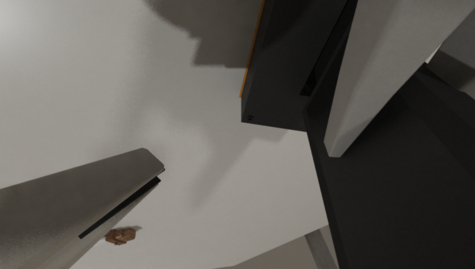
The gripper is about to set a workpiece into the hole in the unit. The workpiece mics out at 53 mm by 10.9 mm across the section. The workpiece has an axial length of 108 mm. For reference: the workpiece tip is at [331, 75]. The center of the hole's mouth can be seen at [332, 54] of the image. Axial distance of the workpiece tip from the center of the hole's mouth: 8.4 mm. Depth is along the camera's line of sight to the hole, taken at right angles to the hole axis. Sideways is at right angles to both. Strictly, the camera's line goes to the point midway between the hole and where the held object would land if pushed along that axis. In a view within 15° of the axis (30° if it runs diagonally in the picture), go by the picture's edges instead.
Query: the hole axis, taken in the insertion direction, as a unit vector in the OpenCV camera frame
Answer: [0.02, -0.72, 0.69]
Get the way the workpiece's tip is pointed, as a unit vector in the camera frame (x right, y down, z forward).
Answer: [0.08, -0.72, 0.69]
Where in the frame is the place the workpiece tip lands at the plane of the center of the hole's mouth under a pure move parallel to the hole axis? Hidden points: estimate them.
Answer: [326, 67]
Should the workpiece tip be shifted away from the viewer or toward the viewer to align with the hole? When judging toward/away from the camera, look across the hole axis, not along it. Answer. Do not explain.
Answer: Toward
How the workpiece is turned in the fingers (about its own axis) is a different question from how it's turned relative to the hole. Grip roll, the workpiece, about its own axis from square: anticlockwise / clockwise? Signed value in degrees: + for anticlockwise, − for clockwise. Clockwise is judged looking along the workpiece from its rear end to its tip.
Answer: -8
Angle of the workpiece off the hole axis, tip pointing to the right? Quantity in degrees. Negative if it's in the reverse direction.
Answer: +2
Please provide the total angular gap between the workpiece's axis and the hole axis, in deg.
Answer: 4
